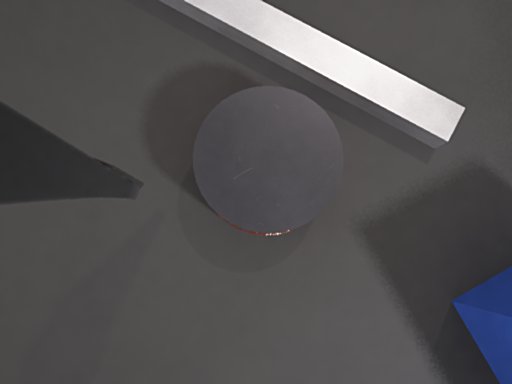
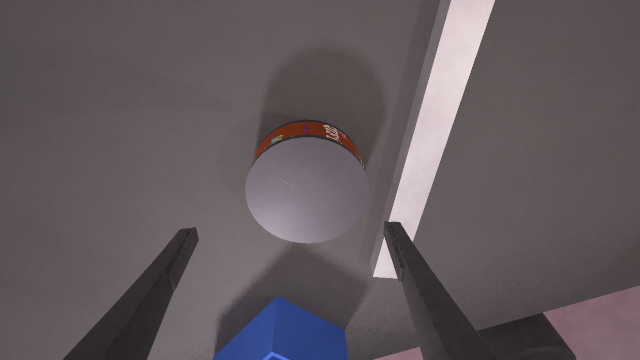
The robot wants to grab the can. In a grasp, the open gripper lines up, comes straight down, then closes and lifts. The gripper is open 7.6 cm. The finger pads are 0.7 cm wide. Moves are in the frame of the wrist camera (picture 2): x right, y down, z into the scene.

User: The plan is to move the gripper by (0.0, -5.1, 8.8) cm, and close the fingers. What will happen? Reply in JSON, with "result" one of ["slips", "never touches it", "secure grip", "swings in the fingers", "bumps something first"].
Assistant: {"result": "slips"}

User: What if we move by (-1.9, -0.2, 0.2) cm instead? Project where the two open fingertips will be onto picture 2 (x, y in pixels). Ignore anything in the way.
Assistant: (153, 228) and (337, 222)

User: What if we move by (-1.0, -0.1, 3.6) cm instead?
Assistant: (204, 219) and (350, 215)
